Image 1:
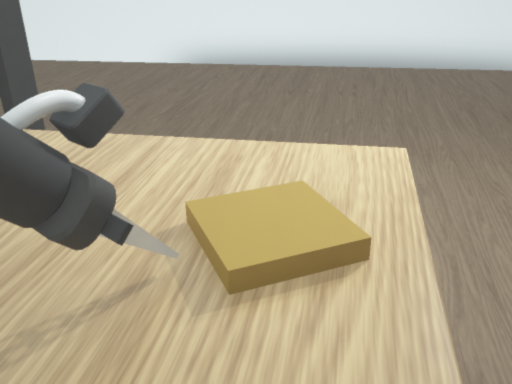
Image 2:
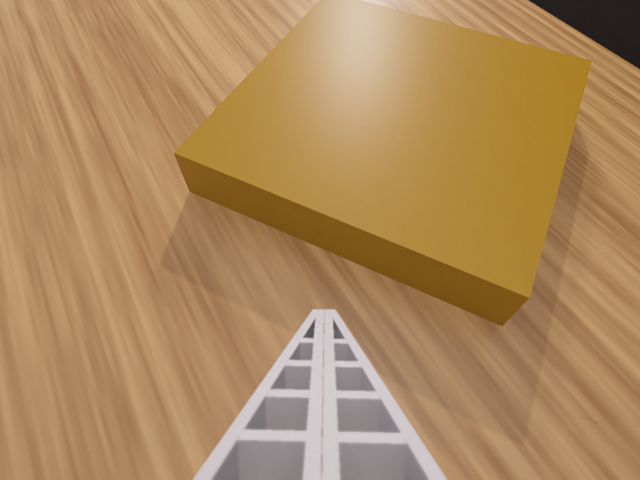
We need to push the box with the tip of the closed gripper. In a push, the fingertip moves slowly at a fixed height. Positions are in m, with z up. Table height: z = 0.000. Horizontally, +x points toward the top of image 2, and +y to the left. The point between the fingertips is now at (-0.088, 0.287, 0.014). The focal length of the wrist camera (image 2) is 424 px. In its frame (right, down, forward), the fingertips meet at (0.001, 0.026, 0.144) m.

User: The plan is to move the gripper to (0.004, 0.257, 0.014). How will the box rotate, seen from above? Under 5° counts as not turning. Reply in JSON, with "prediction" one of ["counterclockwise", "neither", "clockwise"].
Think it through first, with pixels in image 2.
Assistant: The push goes from (324, 316) to (389, 128).
In image 2, it goes mostly up.
The center of mass is at (396, 124). Projected to the push's height, it's at (397, 120).
The push's line passes through the center of mass.
Pushing up, through the center of mass, slides it with almost no turn.
Answer: {"prediction": "neither"}

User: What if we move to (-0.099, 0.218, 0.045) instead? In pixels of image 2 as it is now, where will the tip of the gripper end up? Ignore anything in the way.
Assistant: (585, 310)

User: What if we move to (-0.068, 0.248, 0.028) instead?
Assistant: (441, 246)
